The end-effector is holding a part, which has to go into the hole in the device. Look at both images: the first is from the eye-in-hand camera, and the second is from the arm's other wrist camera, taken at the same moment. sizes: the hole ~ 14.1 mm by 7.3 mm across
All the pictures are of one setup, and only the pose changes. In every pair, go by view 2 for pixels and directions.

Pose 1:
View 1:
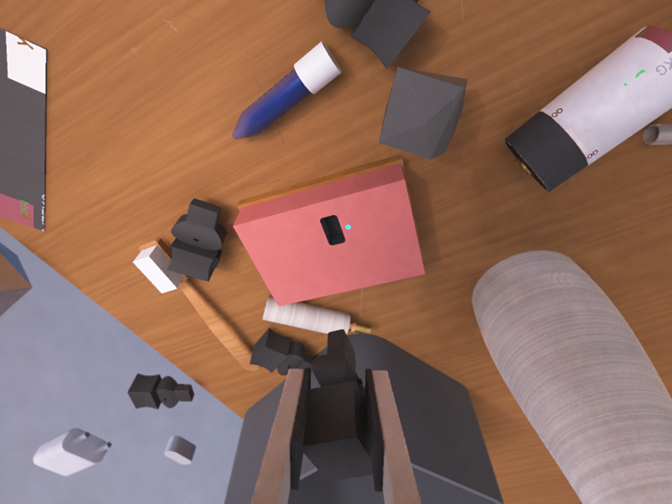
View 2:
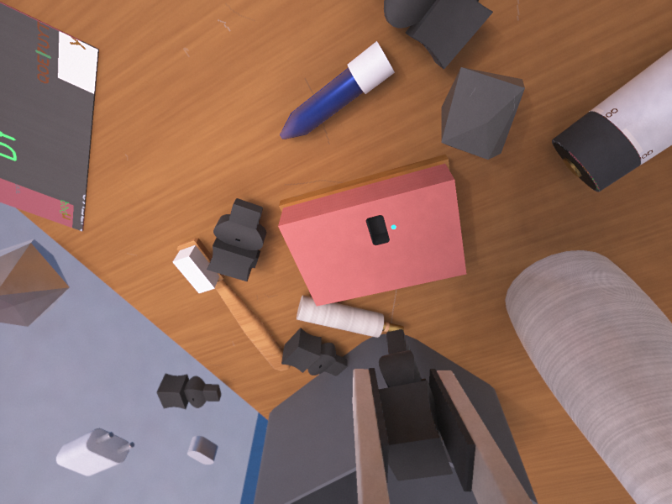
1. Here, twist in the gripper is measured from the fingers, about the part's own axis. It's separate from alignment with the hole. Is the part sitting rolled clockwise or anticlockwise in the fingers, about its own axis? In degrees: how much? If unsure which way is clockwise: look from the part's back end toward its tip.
anticlockwise, 20 degrees
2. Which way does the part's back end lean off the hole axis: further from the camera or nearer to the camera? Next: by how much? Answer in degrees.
0 degrees
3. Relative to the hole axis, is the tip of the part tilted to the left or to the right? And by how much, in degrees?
0 degrees
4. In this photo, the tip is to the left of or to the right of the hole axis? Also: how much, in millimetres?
right, 1 mm
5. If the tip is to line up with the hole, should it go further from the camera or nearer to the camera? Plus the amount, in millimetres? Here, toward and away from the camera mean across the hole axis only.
nearer, 13 mm

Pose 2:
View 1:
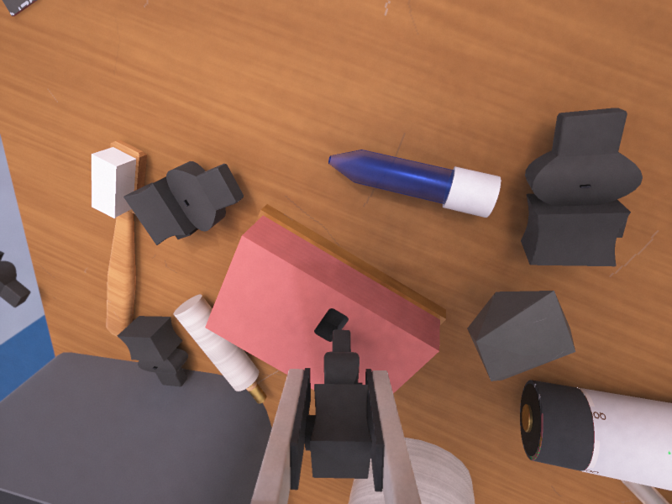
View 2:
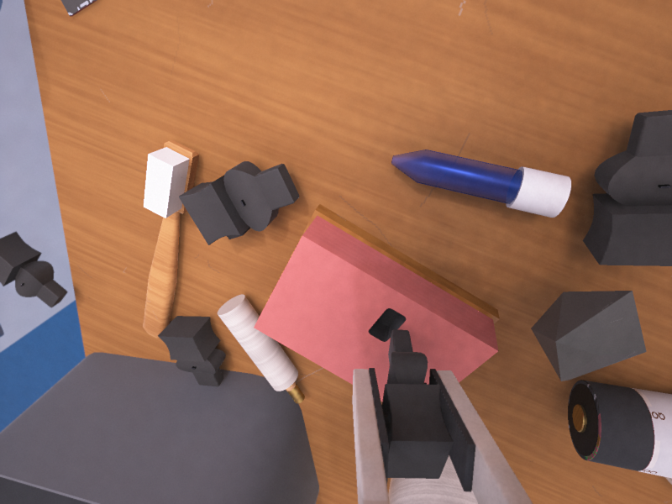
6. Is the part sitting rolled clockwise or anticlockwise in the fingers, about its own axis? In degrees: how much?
0 degrees
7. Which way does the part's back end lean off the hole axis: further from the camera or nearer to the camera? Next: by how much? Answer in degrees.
further, 5 degrees
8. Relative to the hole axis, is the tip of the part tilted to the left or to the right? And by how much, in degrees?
left, 14 degrees
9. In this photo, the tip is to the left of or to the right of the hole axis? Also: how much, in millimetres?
right, 5 mm
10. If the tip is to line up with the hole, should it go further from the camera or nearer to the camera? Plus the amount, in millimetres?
nearer, 3 mm

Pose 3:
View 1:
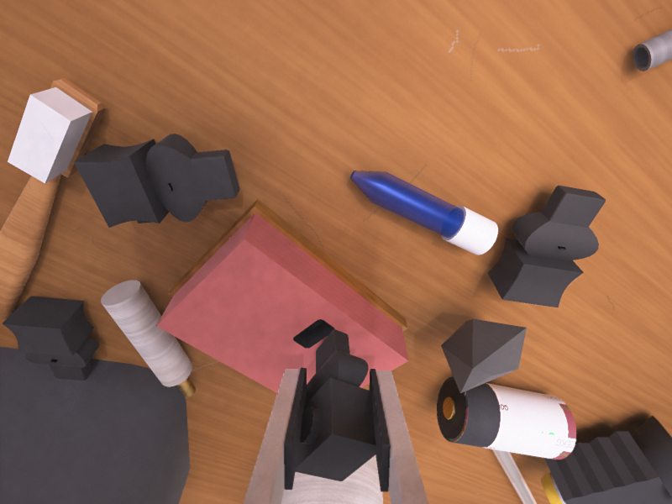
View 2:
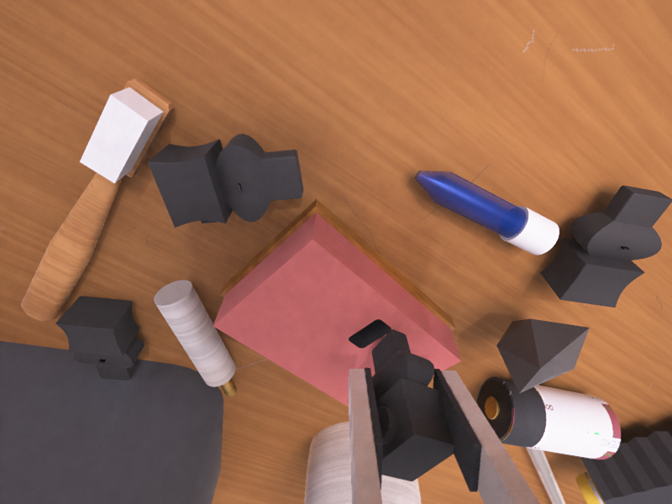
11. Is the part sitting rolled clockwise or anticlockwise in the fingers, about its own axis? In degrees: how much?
clockwise, 30 degrees
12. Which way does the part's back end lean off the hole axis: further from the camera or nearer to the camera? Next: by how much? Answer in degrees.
further, 1 degree
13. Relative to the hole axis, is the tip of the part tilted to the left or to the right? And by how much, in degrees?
left, 3 degrees
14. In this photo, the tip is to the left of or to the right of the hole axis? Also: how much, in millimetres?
right, 6 mm
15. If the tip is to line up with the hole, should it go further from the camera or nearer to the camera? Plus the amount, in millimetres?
nearer, 2 mm

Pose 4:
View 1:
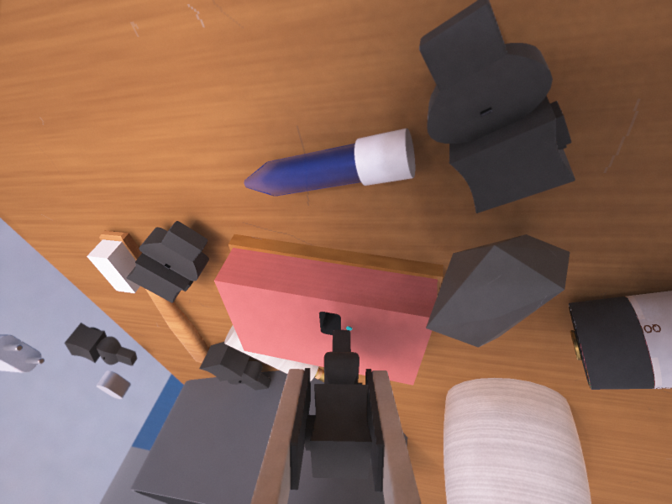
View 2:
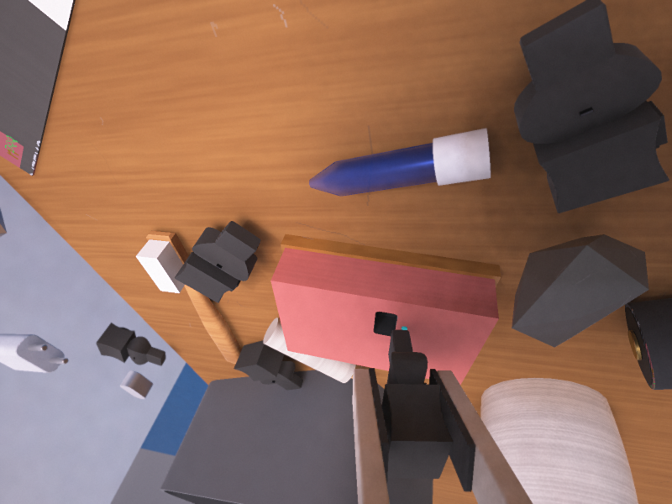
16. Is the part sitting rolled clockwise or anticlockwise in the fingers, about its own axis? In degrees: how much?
0 degrees
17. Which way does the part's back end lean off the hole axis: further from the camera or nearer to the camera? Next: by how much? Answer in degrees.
nearer, 10 degrees
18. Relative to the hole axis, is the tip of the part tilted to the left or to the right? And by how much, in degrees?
left, 12 degrees
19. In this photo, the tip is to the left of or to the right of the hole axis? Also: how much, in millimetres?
right, 5 mm
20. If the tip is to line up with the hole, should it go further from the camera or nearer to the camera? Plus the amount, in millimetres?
0 mm

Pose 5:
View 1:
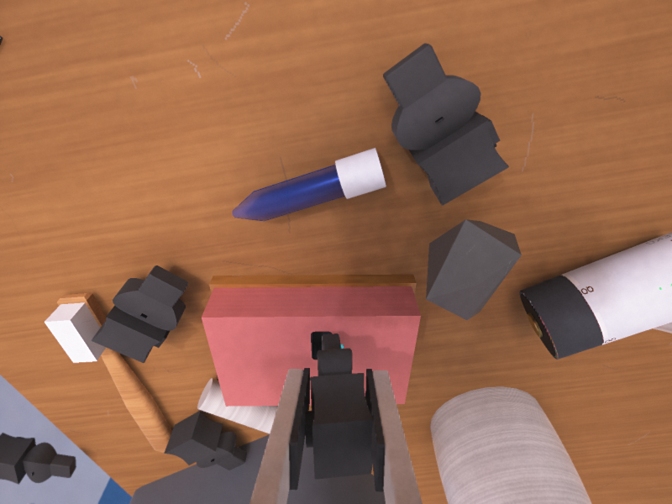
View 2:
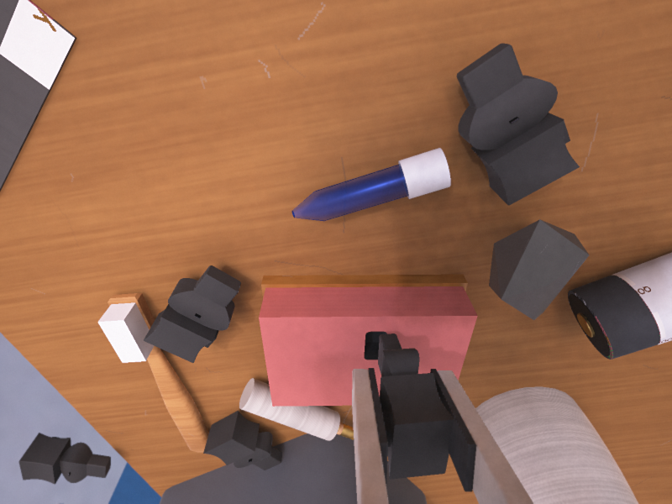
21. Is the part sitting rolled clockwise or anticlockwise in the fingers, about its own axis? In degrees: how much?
anticlockwise, 1 degree
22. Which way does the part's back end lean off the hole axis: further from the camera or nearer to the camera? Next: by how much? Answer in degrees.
nearer, 7 degrees
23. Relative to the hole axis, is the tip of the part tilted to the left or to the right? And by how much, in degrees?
left, 6 degrees
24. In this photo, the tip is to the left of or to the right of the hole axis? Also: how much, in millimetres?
right, 4 mm
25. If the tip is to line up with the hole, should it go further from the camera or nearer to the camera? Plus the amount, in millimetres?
further, 3 mm

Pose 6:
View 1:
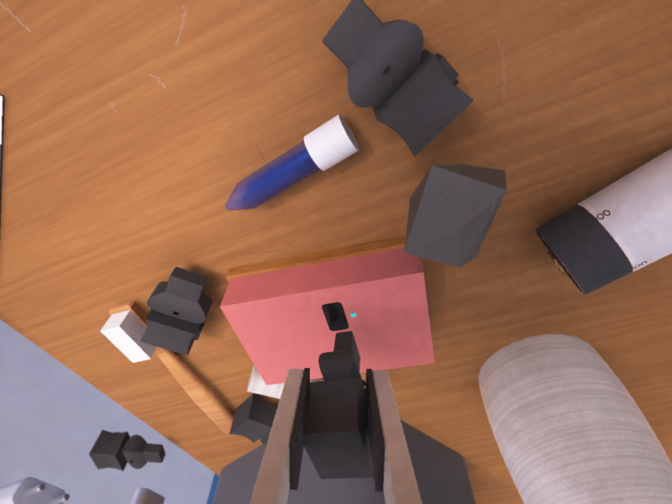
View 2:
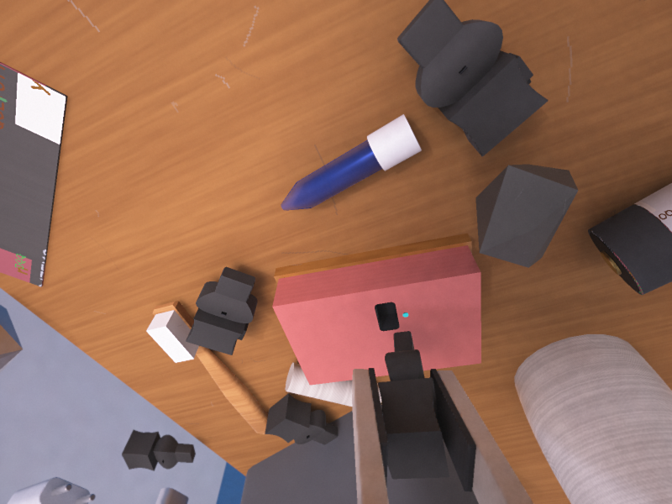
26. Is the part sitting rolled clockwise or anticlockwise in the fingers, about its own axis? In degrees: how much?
anticlockwise, 15 degrees
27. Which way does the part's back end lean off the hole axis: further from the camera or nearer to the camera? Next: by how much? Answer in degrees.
nearer, 5 degrees
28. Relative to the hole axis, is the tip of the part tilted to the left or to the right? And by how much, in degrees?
right, 4 degrees
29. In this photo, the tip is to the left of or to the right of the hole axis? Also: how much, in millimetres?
right, 4 mm
